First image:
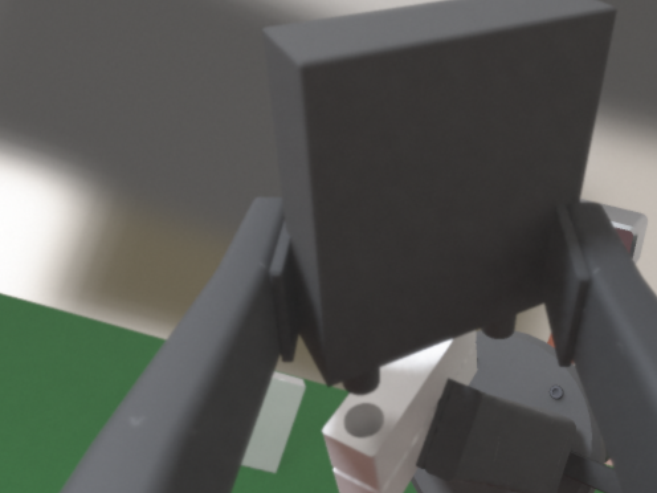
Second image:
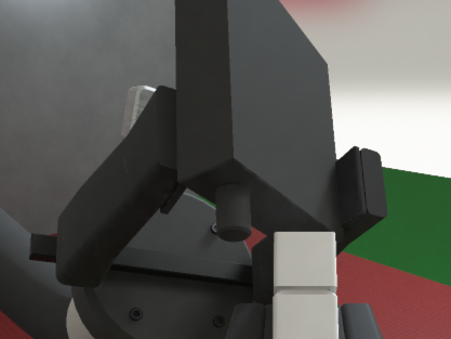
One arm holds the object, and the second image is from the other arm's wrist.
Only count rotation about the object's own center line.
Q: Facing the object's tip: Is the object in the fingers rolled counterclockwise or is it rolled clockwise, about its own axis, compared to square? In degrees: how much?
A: 28.6° clockwise
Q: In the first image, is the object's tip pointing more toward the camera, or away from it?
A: Away
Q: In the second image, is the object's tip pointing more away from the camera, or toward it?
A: Toward
